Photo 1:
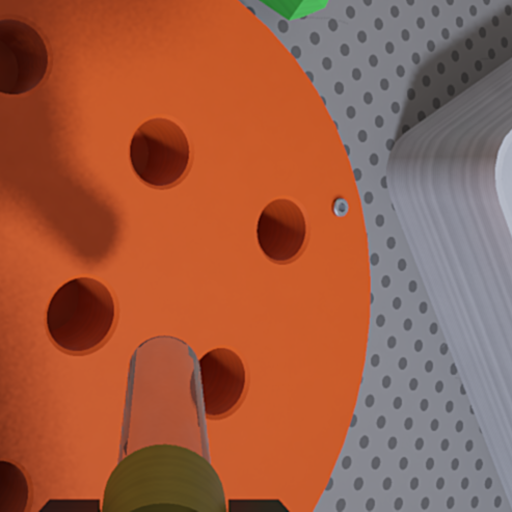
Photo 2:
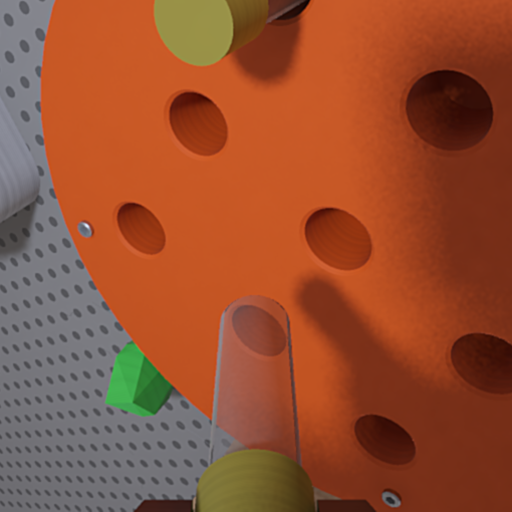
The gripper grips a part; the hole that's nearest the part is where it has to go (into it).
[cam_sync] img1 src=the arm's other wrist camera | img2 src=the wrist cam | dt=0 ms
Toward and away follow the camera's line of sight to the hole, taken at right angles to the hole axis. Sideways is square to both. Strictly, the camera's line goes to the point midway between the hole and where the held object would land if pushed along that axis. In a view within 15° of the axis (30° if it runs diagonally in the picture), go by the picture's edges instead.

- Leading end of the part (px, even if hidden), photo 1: (164, 367)
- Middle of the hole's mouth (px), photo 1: (82, 314)
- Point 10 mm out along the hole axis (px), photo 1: (103, 324)
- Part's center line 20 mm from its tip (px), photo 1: (164, 430)
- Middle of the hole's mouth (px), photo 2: (335, 241)
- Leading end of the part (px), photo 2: (255, 322)
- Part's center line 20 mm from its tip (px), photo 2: (255, 405)
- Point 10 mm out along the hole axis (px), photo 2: (315, 269)
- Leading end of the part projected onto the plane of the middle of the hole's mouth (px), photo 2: (330, 227)
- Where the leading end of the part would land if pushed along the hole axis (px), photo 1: (89, 329)

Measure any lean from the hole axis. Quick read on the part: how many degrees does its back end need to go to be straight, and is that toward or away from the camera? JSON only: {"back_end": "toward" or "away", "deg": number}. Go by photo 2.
{"back_end": "away", "deg": 22}

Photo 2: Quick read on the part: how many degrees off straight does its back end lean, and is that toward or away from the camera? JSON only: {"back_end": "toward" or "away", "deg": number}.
{"back_end": "toward", "deg": 22}

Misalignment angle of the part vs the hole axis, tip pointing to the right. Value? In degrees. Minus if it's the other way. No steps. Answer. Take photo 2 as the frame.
-21

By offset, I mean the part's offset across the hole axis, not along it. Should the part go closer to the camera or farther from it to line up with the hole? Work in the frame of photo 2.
Farther

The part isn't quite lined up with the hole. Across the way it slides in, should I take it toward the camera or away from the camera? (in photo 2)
away

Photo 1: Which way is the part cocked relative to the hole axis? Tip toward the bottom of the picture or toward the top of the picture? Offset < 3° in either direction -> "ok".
Up
